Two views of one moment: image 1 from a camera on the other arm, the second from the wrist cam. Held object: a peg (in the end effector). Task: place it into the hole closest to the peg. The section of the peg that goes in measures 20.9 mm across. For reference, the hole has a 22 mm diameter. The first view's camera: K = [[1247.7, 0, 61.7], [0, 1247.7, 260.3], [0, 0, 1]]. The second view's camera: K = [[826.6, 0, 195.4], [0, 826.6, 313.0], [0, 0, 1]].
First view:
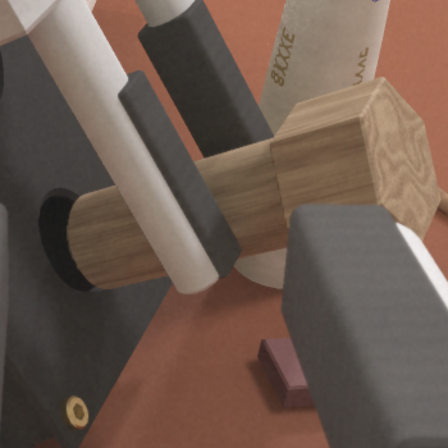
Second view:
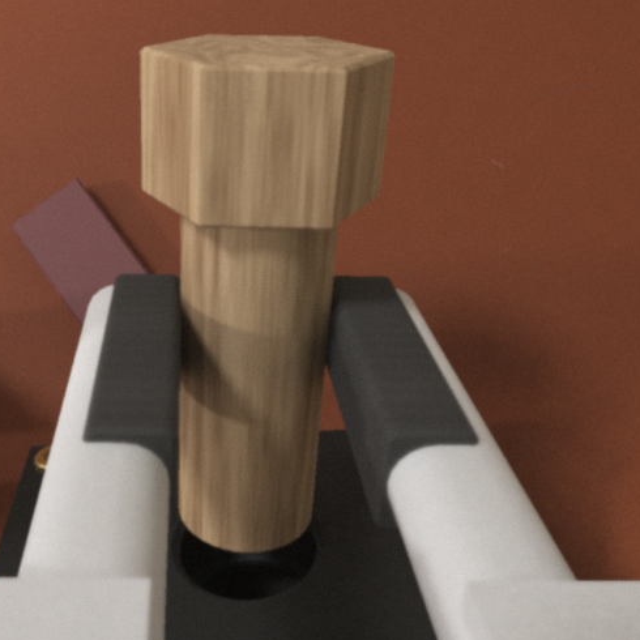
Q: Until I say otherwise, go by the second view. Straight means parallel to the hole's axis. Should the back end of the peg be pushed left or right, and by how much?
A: Left, 6°

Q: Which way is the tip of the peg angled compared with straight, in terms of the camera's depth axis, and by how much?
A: Toward the camera, 4°

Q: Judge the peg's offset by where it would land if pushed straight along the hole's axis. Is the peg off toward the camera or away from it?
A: away

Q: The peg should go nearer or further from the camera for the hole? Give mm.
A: Nearer, 1.9 mm.

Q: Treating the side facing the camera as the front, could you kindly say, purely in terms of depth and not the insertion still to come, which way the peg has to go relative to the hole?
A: Toward the front
